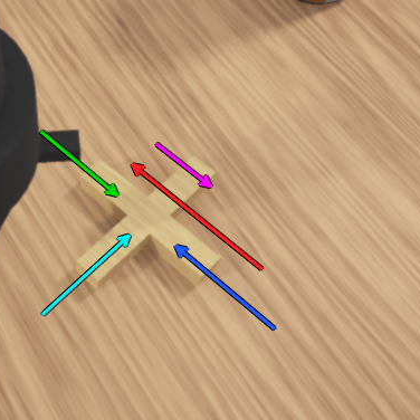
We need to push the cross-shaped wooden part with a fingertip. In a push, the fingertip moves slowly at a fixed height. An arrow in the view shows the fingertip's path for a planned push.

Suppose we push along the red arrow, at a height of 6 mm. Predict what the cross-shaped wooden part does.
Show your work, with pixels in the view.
The push goes from (261, 268) to (133, 165).
In the view, it goes mostly left.
The center of mass is at (147, 220).
The push's line passes above the center of mass.
Pushing left, above the center of mass, turns it counterclockwise.
Answer: It slides, and turns counterclockwise by about 50° (seen from above).
